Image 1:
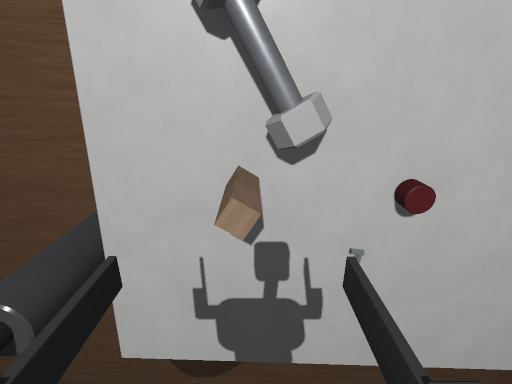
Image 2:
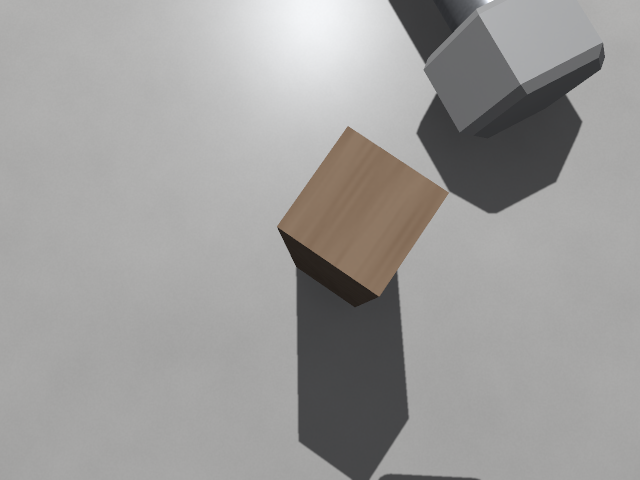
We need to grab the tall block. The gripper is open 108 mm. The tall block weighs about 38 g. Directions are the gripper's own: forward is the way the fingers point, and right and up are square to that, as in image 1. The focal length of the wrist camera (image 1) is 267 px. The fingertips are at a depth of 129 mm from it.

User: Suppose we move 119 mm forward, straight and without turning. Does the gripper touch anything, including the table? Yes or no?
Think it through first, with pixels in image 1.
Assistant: Path of the gripper's tip: (232, 270) to (242, 188)
Height above the table: 167 mm to 49 mm
Nothing is in the way.
Answer: No

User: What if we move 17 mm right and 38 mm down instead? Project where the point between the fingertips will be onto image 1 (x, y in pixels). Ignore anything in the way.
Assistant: (266, 329)

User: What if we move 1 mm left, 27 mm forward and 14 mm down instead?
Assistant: (235, 261)
